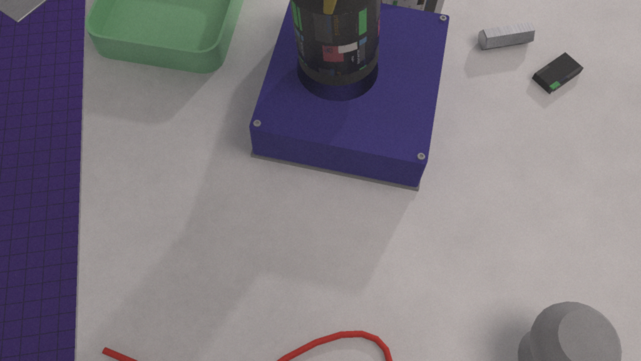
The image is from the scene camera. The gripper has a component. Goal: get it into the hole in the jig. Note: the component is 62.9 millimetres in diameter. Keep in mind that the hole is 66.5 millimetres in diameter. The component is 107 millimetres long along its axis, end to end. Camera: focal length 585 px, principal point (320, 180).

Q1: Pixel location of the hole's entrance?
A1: (337, 67)
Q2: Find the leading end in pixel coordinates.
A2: (338, 55)
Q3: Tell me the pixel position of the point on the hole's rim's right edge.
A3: (378, 70)
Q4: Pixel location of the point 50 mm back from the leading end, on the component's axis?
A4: (335, 8)
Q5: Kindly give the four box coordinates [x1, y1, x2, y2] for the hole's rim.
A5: [296, 35, 378, 101]
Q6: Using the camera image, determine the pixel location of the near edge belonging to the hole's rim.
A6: (334, 101)
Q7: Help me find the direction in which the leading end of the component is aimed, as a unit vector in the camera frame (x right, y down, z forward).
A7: [0.07, 0.48, 0.88]
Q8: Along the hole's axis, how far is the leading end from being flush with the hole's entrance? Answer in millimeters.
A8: 15.0 mm
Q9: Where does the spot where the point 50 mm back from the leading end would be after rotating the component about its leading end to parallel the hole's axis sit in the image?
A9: (342, 9)
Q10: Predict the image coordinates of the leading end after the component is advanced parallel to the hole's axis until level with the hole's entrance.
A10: (337, 67)
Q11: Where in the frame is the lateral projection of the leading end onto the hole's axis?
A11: (338, 55)
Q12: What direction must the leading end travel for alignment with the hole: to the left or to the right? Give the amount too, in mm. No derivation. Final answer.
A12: 0.0 mm
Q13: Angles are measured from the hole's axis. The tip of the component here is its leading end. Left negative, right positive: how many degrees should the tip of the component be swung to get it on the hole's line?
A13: -6°
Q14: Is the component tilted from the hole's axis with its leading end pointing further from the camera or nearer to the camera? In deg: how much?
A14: nearer, 1°
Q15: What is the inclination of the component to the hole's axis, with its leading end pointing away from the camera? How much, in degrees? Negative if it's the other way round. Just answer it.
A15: -1
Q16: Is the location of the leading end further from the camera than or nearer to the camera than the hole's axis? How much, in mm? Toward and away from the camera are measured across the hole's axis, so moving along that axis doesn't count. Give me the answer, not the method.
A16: 0.0 mm
